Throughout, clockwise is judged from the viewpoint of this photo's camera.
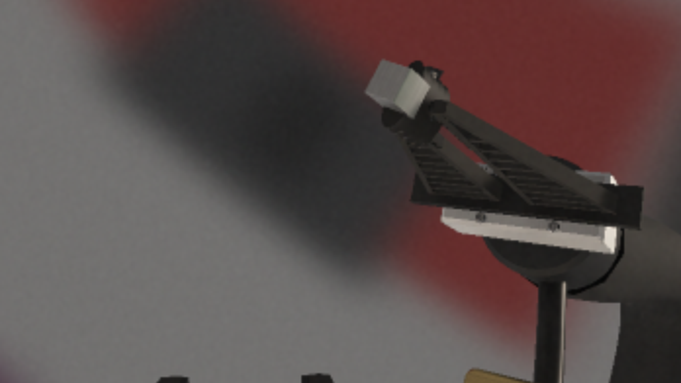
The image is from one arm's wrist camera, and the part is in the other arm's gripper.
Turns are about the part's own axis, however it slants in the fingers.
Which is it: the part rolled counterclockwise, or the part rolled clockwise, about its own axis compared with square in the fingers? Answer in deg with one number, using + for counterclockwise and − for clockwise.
-17

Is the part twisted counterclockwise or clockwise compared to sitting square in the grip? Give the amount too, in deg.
clockwise, 17 degrees
